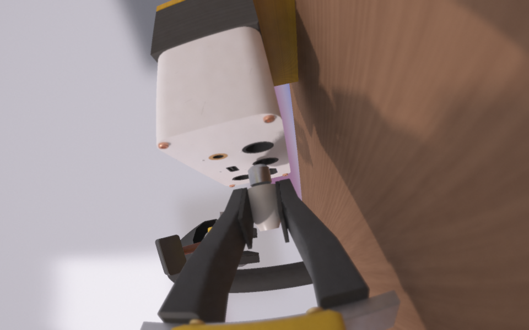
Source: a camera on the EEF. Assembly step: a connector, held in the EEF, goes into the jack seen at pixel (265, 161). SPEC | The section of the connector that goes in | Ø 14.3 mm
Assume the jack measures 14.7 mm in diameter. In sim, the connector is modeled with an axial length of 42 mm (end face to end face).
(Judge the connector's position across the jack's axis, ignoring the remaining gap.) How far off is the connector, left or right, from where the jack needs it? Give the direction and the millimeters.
6 mm left
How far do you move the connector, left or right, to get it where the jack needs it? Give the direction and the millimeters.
6 mm right
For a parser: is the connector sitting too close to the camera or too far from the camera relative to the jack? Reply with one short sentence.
It is too close to the camera.
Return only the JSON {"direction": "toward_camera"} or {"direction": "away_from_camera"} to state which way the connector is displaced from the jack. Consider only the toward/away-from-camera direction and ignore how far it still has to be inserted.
{"direction": "toward_camera"}
